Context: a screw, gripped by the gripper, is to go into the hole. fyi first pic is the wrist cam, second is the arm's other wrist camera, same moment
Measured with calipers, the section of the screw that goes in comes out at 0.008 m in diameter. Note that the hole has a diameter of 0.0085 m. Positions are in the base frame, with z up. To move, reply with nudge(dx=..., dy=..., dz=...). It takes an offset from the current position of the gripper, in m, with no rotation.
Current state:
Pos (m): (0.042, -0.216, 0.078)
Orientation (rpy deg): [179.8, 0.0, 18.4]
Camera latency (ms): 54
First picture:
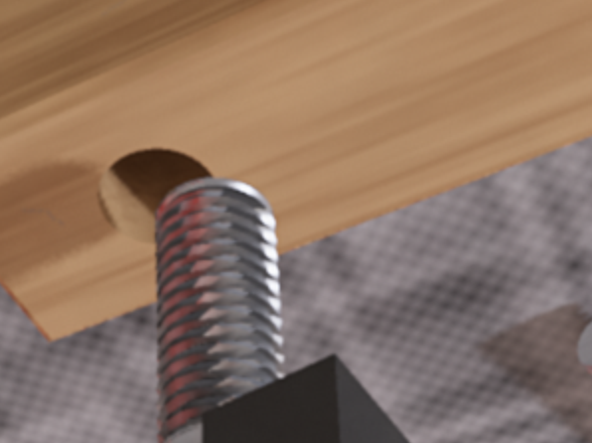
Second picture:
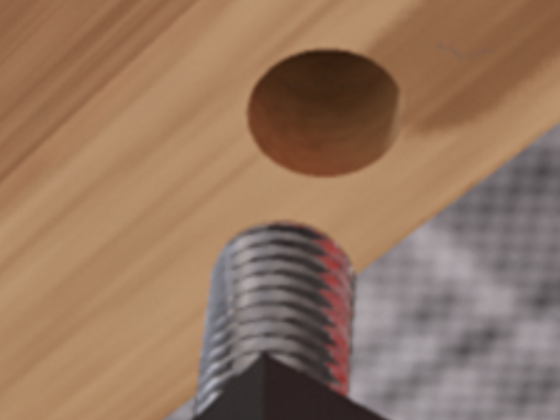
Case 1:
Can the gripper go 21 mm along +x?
nudge(dx=0.021, dy=0.000, dz=0.000)
